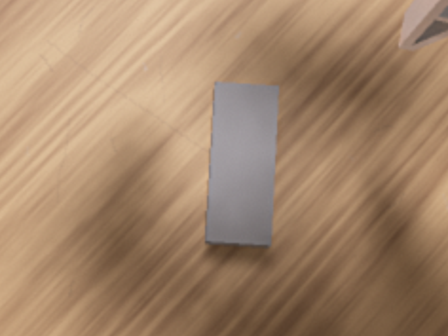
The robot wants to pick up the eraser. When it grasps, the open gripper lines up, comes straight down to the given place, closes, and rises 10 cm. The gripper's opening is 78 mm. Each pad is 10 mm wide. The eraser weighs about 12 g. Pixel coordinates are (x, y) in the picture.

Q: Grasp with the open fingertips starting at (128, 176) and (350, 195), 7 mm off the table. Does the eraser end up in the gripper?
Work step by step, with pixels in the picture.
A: Way in: clear.
The fingers overlap it by 5 mm from their tips.
Width at the pads: 22 mm
Once gripped, the pads press on it head-on.
Weight: about 12 g
Center of mass: (241, 165), 8 mm horizontally from the middle of where it's gripped
The pads can hold that.
Answer: Yes.
